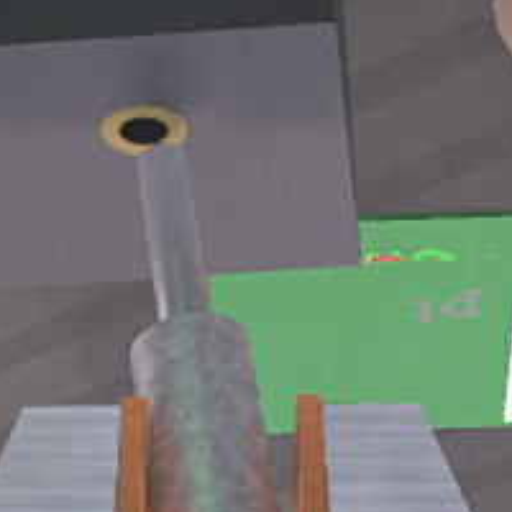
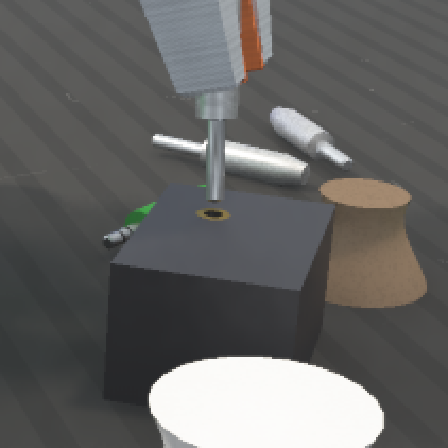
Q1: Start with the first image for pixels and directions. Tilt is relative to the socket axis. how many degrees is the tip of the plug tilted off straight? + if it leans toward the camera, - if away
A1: -6.0°
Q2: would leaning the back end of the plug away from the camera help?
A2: yes
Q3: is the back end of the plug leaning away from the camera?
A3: no
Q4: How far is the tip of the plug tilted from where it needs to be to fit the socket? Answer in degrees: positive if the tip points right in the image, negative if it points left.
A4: -7.9°
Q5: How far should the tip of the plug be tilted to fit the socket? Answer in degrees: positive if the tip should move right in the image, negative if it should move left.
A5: +7.9°
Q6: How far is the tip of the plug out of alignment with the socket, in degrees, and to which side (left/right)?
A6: 7.9 degrees, left
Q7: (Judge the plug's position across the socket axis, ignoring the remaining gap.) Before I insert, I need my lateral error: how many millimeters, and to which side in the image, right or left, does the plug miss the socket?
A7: 1 mm, right
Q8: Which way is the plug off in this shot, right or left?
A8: It's off to the right.
